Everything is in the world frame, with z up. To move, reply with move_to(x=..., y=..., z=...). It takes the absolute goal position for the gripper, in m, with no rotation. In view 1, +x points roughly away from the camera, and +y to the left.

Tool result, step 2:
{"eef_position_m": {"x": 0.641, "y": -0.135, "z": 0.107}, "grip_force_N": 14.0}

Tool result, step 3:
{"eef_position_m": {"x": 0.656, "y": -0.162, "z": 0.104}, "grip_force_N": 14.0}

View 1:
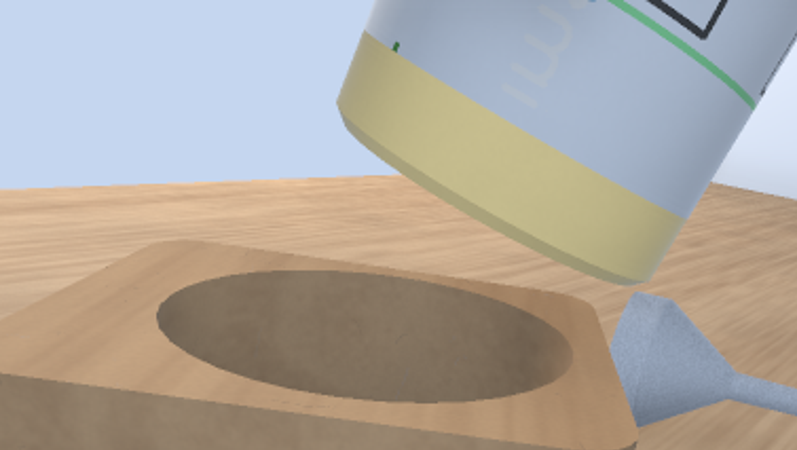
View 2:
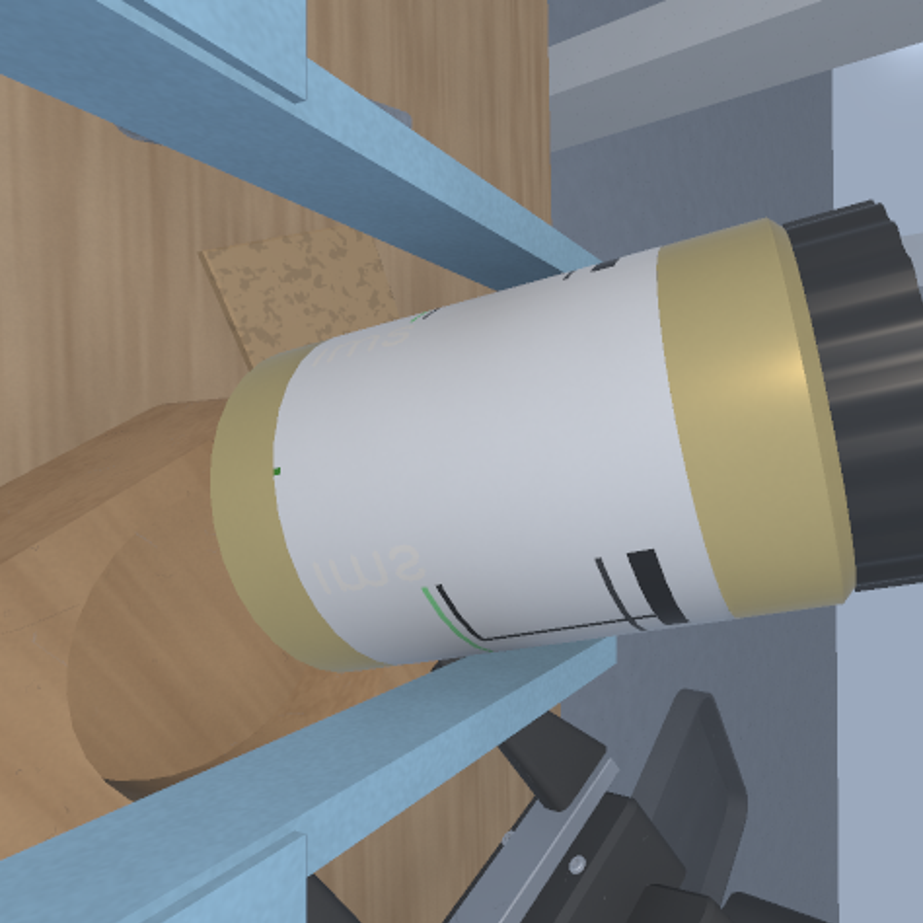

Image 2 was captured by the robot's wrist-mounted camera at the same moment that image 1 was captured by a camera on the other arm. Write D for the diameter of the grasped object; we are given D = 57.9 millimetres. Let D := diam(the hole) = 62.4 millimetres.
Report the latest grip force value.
14.0 N

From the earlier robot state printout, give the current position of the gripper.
{"x": 0.656, "y": -0.162, "z": 0.104}

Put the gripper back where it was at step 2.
move_to(x=0.641, y=-0.135, z=0.107)

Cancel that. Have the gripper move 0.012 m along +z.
move_to(x=0.656, y=-0.162, z=0.116)

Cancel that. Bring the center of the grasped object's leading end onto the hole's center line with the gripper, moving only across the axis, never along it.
move_to(x=0.636, y=-0.146, z=0.104)
